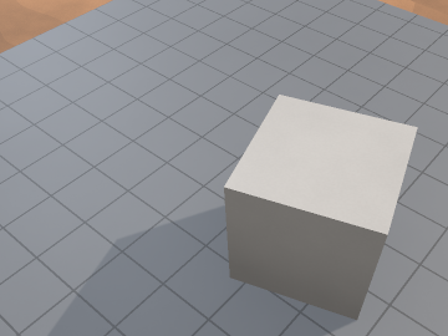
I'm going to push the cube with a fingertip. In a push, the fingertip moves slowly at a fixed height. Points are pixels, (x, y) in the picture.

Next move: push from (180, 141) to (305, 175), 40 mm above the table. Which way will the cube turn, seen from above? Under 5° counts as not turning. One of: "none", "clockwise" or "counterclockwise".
none
